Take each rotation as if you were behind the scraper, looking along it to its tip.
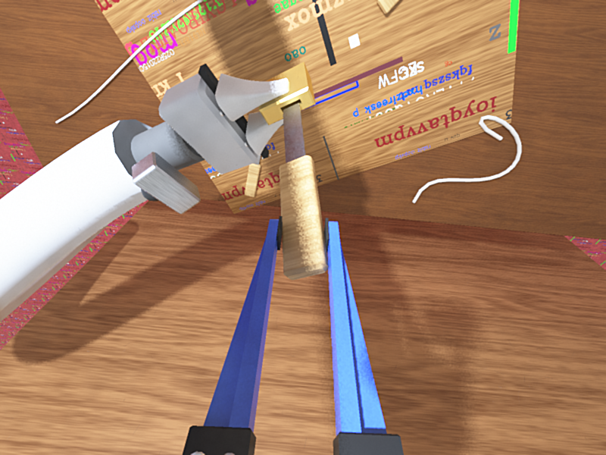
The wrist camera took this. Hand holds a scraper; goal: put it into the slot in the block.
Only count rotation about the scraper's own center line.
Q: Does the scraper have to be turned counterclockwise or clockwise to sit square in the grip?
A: clockwise
